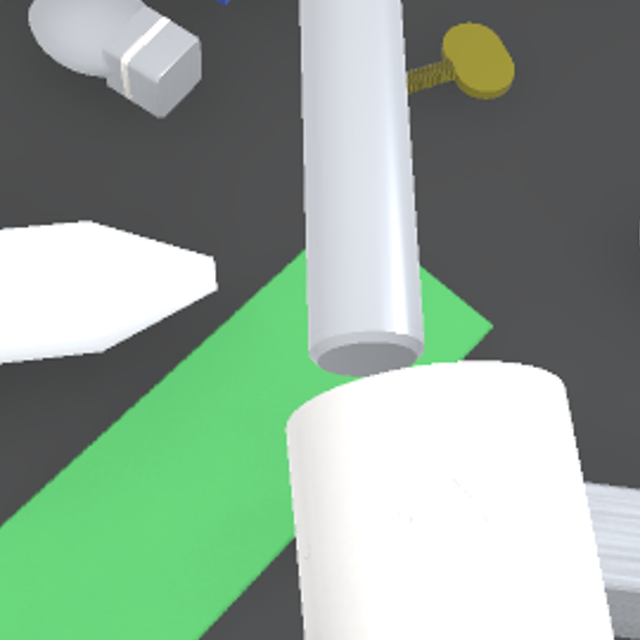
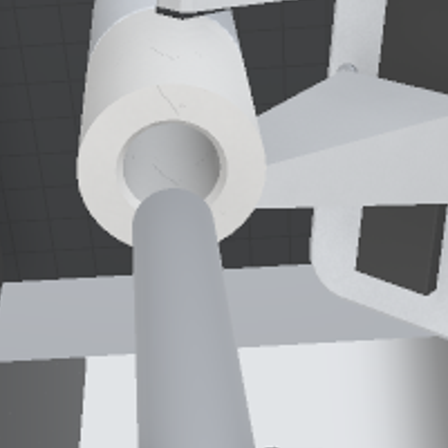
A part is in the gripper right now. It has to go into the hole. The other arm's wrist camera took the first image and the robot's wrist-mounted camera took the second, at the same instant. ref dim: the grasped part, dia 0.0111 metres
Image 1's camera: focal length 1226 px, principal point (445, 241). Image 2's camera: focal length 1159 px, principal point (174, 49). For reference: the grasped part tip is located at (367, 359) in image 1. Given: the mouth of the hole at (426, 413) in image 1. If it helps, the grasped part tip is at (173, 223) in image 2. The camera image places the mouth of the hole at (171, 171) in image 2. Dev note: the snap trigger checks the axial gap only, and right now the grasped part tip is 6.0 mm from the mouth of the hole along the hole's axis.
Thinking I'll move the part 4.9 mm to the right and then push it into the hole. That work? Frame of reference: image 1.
Not yet. Tilt the part's rear end 4 degrees to the left, pivoting on its tip. Then make that move, and slide it straight in.
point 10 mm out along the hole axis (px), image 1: (412, 315)
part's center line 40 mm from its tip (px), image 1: (351, 15)
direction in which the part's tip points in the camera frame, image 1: [0.07, 0.90, -0.43]
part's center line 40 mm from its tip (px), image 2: (190, 392)
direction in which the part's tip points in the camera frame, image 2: [-0.05, -0.29, 0.96]
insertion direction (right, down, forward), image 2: [-0.03, -0.36, 0.93]
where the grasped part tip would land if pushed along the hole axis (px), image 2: (171, 202)
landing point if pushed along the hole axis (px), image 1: (374, 419)

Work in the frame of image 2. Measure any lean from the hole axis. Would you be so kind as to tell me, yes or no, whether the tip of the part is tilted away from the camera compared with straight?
Yes

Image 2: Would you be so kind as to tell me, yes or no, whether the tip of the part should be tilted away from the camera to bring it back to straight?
No
